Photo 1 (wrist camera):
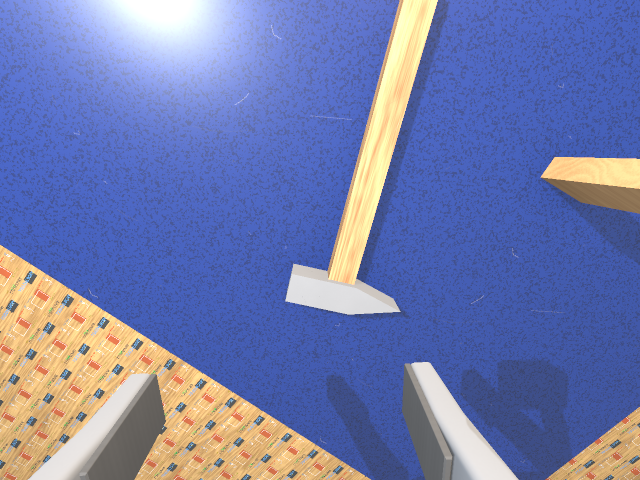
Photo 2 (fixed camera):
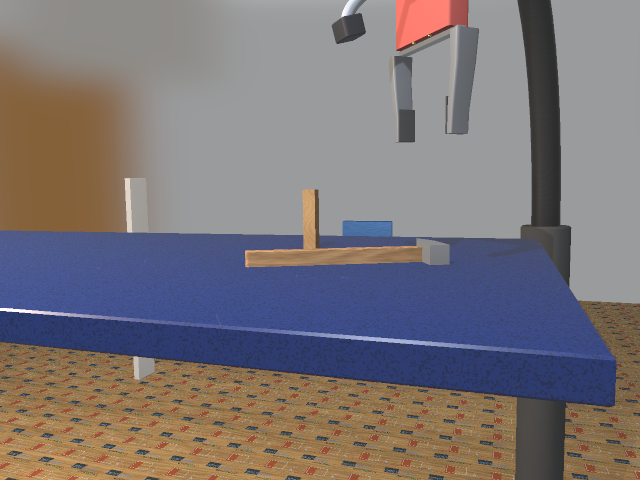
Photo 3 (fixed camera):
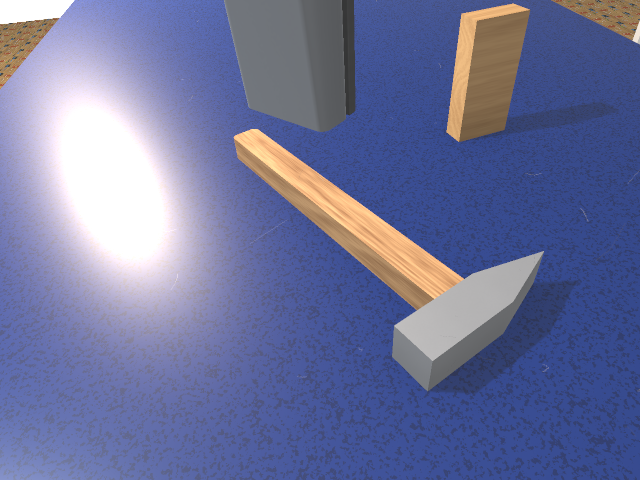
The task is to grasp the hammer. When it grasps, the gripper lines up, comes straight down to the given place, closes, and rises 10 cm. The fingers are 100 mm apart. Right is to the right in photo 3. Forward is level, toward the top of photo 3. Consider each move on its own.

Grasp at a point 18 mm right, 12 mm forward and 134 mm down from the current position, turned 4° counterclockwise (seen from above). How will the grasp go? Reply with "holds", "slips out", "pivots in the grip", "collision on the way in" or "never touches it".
slips out

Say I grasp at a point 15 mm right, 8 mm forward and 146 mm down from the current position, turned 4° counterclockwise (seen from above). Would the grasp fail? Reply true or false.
false

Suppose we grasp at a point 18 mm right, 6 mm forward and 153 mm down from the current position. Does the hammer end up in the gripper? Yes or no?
Yes

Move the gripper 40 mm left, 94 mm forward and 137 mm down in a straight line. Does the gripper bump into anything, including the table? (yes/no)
no

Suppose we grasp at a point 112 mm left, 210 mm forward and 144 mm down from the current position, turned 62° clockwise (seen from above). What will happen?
A finger catches its edge, and pushes it aside.

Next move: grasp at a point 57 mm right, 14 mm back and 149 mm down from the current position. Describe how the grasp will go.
The fingers miss it, and close on air.

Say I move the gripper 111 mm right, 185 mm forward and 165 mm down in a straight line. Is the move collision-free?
No

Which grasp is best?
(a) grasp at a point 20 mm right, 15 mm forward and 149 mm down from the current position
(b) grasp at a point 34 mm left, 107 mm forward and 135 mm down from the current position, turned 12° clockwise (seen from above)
(a)

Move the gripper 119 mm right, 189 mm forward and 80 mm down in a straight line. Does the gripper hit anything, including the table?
No.

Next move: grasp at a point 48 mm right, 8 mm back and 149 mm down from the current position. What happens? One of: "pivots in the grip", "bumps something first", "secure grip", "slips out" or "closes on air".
bumps something first

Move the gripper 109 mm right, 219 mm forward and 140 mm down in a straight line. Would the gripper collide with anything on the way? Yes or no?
Yes

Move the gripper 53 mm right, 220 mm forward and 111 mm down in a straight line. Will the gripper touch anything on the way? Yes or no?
Yes

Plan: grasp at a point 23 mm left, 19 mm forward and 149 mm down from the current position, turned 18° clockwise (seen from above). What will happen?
A finger hits the hammer on the way in.

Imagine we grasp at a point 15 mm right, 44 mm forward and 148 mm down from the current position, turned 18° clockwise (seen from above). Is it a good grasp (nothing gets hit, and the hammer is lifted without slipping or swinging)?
Yes
